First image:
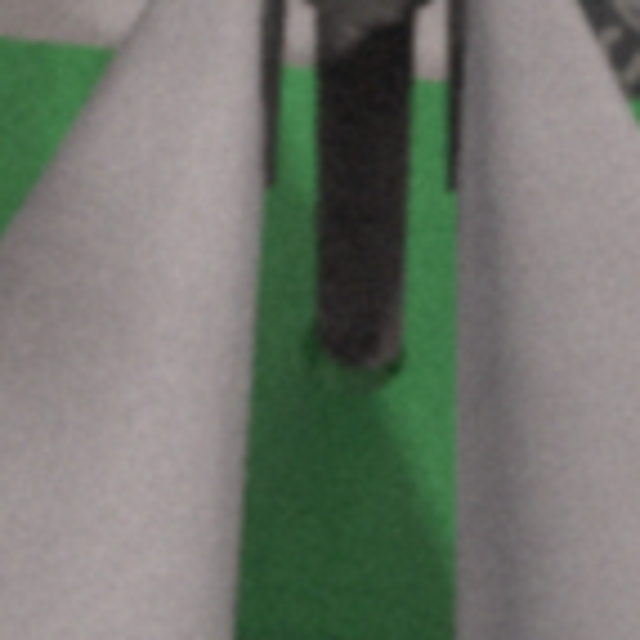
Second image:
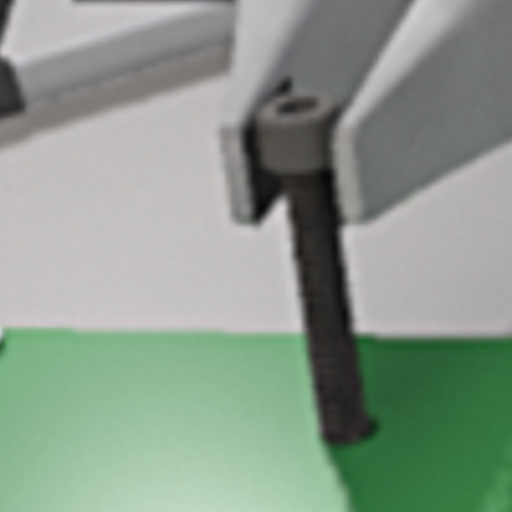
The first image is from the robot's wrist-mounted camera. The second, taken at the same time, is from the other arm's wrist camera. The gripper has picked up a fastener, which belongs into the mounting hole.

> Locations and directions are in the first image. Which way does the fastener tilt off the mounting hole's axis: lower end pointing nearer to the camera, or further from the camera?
Further
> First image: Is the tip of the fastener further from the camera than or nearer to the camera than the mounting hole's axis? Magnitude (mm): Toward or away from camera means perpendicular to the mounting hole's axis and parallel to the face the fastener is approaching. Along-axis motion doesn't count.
1.0 mm further
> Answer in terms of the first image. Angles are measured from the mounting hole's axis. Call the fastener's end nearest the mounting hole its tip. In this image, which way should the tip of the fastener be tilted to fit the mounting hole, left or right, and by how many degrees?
Left, 2 degrees
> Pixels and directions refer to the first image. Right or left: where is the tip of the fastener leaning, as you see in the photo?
right
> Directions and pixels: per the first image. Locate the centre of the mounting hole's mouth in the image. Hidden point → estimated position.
[353, 349]
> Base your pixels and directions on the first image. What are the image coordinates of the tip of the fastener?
[359, 335]
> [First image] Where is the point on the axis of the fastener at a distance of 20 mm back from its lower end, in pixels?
[363, 139]
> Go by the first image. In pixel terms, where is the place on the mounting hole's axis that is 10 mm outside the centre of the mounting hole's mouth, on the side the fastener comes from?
[360, 252]
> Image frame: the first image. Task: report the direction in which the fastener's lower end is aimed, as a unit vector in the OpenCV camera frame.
[-0.02, 0.69, 0.73]
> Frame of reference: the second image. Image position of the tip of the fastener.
[344, 432]
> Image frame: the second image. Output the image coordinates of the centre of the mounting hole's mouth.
[350, 430]
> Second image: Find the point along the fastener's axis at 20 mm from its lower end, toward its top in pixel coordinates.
[321, 276]
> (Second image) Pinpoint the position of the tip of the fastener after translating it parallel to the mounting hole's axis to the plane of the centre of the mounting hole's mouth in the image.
[344, 434]
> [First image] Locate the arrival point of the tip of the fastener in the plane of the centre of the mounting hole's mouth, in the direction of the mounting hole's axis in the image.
[359, 338]
